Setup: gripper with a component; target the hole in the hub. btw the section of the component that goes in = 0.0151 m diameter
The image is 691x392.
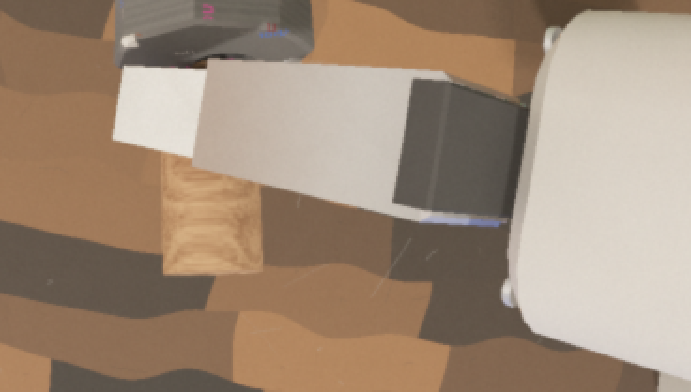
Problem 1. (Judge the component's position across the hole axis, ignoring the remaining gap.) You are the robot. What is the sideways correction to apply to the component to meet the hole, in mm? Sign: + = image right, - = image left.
+5 mm
